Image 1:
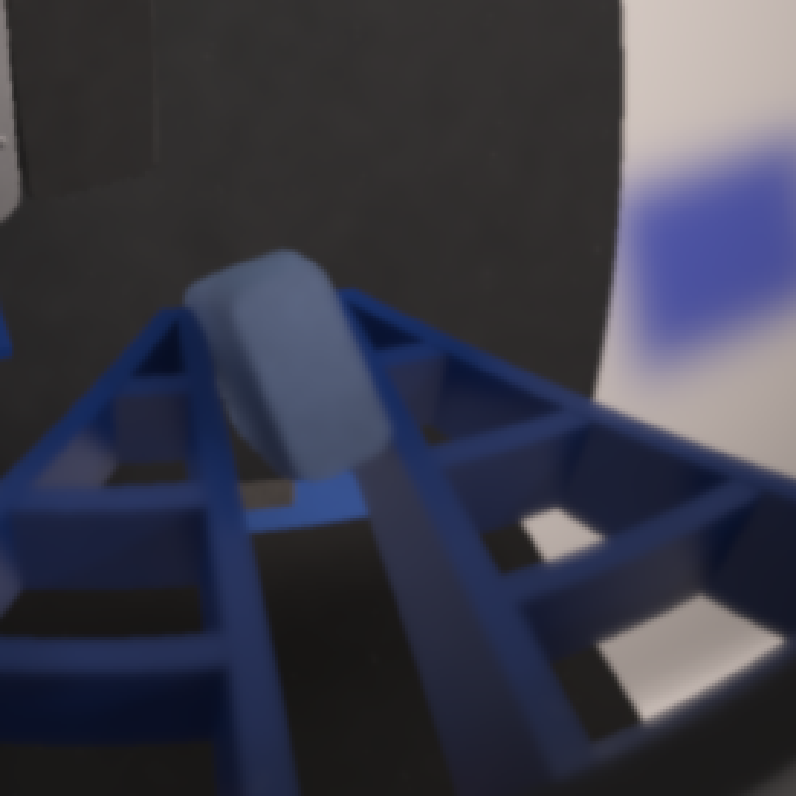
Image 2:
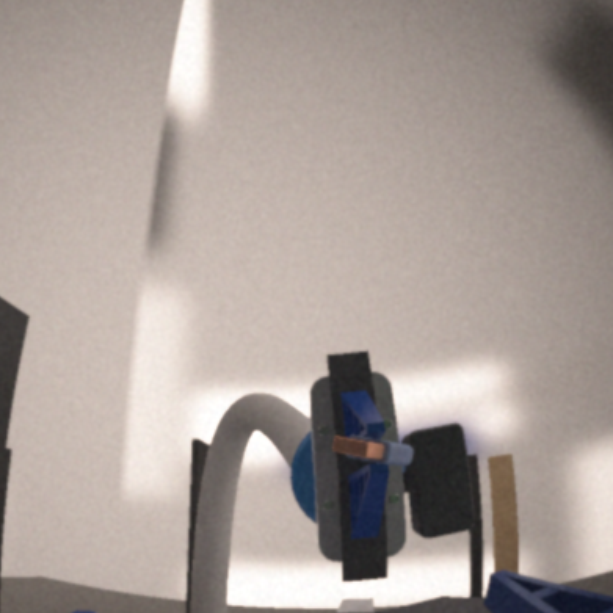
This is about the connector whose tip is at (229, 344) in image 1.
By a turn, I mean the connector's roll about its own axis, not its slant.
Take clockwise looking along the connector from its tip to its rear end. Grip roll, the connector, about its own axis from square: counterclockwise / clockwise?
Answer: Clockwise
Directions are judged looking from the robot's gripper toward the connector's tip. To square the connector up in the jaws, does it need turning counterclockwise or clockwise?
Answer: Clockwise
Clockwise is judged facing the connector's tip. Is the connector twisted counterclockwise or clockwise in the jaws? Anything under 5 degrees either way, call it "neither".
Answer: Clockwise
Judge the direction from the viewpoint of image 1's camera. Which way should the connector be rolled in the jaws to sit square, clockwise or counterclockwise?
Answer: Clockwise
